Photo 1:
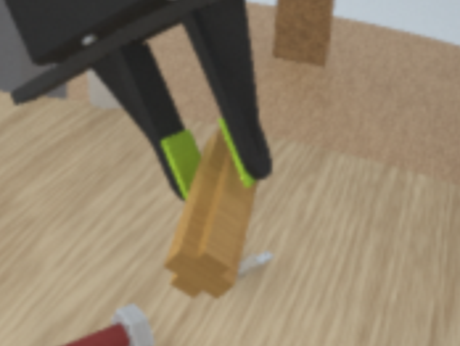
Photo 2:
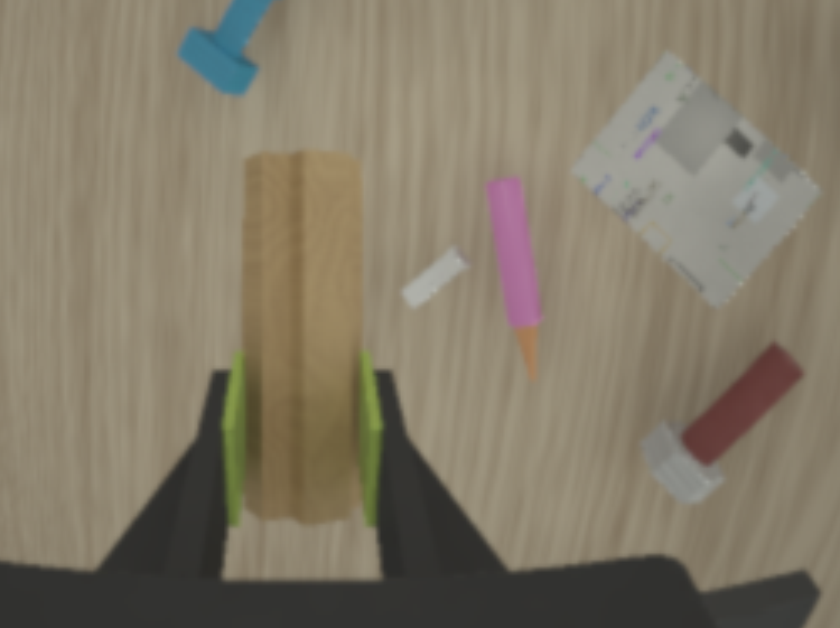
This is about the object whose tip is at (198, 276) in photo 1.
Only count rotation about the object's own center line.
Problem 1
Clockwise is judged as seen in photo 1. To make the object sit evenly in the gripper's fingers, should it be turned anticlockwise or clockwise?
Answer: Clockwise

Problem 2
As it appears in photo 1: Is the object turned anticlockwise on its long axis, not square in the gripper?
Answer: Yes

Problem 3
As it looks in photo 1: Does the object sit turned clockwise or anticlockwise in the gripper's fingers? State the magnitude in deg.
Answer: 26° anticlockwise
